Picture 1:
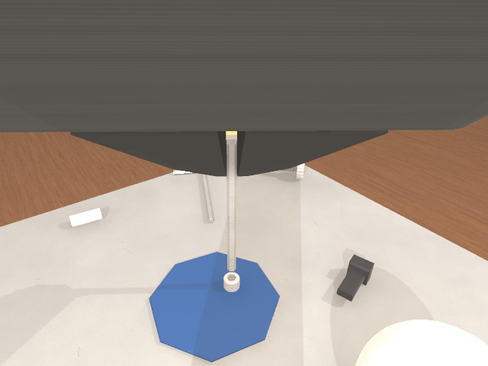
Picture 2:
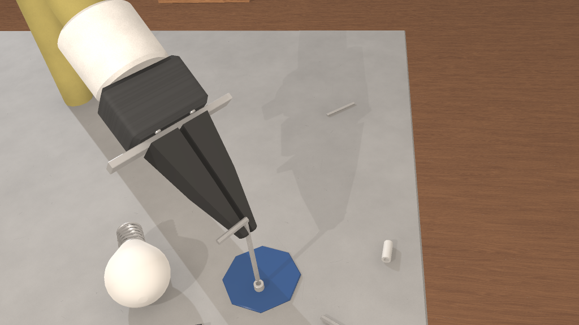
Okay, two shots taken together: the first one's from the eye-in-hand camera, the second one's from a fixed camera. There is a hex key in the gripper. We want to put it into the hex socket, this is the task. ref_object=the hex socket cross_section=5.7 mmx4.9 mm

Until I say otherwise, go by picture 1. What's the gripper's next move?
It's lined up and straight, so slide it straight in.
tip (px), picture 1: (231, 269)
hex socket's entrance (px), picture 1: (231, 277)
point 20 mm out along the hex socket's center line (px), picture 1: (231, 252)
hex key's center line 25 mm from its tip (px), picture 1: (231, 236)
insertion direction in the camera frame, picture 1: [-0.01, 0.86, 0.51]
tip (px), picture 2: (257, 279)
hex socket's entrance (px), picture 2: (258, 283)
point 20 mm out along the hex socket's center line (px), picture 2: (255, 270)
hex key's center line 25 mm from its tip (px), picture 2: (254, 263)
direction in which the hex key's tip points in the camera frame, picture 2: [0.07, 0.74, 0.66]
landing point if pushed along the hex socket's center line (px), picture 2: (258, 283)
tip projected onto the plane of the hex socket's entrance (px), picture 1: (231, 277)
